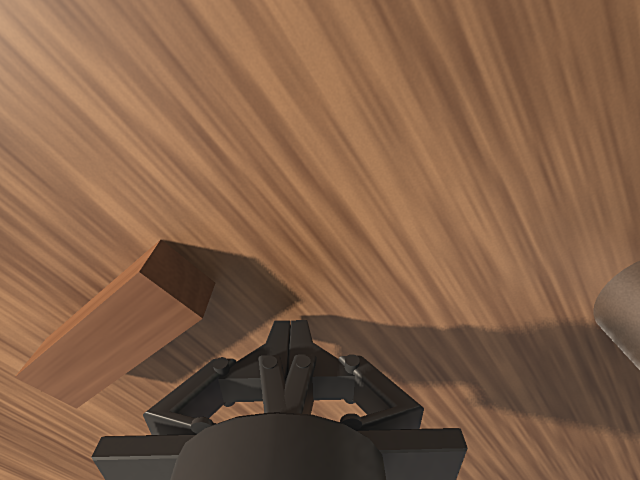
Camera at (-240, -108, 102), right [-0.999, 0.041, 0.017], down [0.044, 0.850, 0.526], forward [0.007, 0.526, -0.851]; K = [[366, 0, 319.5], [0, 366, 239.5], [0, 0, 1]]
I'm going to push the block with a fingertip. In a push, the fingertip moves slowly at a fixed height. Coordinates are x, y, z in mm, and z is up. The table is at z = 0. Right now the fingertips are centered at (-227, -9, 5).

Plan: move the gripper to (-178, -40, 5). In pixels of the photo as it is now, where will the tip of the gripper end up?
(131, 270)

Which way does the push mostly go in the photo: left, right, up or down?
left

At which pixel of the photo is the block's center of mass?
(115, 329)

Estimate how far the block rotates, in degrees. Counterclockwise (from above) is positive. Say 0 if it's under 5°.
50

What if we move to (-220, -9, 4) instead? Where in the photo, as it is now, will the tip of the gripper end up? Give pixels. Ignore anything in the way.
(271, 329)

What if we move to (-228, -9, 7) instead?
(292, 334)

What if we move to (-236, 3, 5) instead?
(316, 353)

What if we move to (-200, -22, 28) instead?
(191, 358)
